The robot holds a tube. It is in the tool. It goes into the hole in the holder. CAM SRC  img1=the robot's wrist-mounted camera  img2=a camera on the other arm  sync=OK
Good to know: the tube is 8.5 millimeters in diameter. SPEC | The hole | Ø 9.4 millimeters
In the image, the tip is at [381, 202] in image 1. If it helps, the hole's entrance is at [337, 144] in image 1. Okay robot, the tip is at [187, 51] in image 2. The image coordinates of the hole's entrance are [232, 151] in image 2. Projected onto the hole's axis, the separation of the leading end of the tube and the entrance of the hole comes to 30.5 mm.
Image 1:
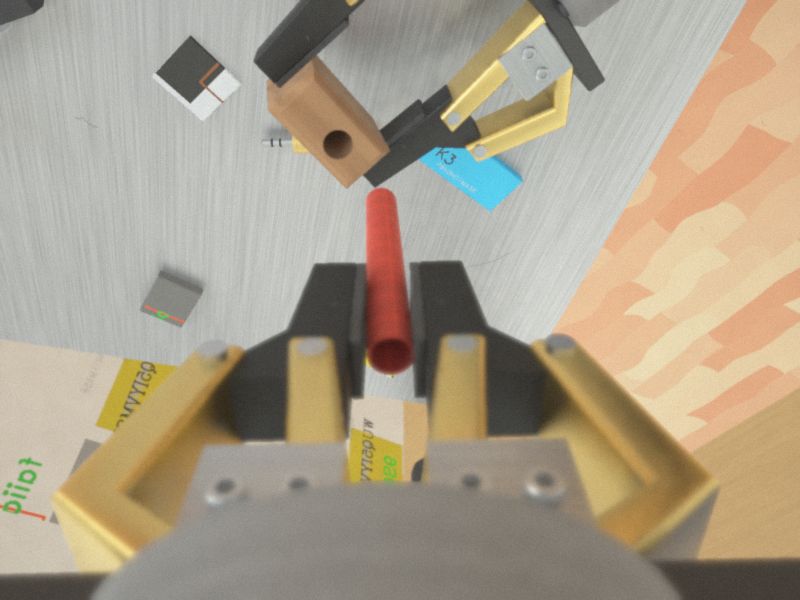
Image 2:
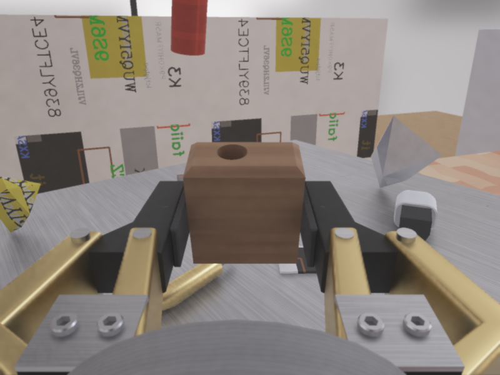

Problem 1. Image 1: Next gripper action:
Tilt the tube's rear end 7° to the right and 5° further from the camera, pivoting on its tip. Shift the tube 6.0 mm to the left and 8.6 mm nearer to the camera. Then slide it straight in.

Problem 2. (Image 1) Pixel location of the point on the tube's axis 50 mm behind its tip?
[387, 293]

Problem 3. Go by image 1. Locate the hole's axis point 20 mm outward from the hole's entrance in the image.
[345, 168]

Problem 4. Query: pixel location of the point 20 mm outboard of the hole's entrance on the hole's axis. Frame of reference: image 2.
[230, 88]

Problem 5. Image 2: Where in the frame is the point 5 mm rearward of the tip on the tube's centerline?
[188, 30]

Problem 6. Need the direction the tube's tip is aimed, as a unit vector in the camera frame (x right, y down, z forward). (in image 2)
[-0.12, 0.85, 0.51]

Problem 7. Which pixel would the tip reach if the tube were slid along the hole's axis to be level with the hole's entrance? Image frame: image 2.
[197, 155]

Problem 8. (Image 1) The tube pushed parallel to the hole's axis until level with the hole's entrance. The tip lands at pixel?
[365, 162]

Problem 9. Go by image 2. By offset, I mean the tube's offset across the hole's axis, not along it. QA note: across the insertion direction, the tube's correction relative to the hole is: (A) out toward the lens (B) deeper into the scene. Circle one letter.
B

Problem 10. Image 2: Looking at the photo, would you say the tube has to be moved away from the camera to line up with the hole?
Yes
